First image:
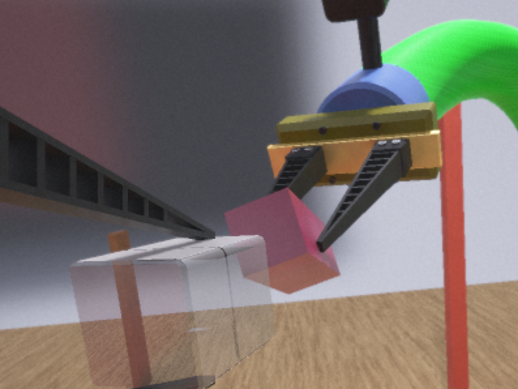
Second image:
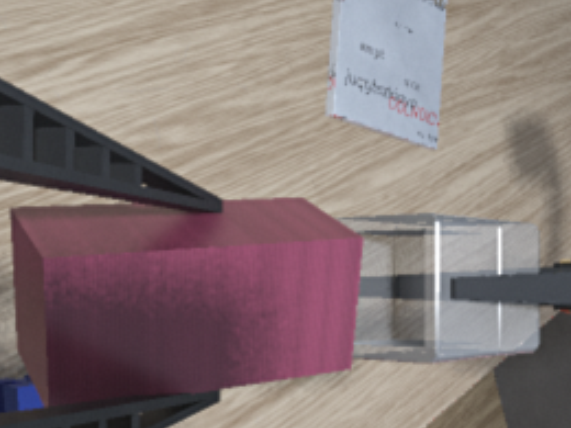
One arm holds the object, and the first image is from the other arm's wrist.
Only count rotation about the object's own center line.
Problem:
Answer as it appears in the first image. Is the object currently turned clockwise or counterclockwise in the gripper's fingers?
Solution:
counterclockwise

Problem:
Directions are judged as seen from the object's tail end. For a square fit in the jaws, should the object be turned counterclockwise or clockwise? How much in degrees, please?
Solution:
21° counterclockwise

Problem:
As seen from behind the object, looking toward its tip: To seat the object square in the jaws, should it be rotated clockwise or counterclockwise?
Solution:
counterclockwise
